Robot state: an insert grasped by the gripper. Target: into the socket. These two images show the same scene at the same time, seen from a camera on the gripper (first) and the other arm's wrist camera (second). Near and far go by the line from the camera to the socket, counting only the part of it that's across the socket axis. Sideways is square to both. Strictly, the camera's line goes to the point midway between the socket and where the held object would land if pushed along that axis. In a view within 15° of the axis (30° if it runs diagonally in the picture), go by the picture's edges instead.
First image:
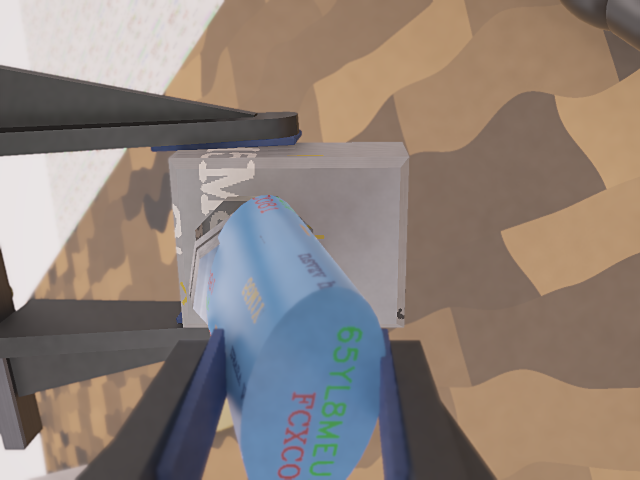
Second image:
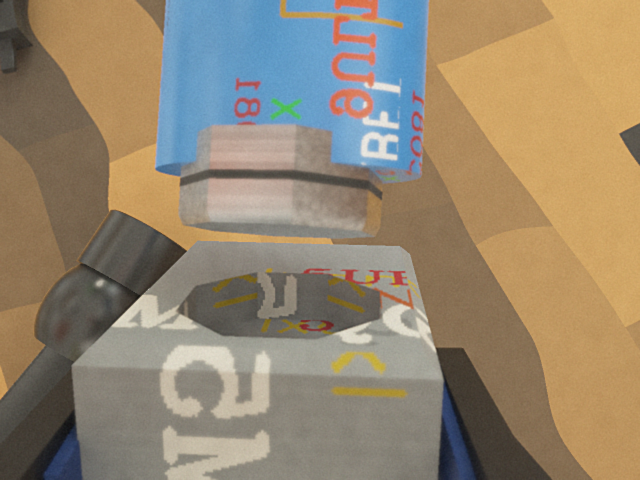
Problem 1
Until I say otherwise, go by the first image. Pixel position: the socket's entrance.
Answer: x=255, y=253
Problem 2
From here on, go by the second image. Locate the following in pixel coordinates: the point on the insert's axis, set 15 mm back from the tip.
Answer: x=288, y=95
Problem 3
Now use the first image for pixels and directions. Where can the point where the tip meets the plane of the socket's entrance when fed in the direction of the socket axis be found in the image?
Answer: x=255, y=252
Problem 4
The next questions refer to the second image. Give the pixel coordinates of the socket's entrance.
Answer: x=282, y=300
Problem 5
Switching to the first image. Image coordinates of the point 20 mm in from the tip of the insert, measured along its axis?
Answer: x=272, y=316
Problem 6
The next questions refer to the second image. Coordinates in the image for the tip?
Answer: x=280, y=231
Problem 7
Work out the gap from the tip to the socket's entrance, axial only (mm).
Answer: 8
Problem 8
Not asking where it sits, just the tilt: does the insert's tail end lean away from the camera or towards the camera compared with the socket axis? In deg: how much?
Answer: 17 degrees away
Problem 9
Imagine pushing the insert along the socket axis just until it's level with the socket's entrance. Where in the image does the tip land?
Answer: x=280, y=300
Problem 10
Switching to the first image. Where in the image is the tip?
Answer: x=249, y=267
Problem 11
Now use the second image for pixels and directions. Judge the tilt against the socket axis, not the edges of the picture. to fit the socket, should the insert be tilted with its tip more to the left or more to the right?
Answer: right
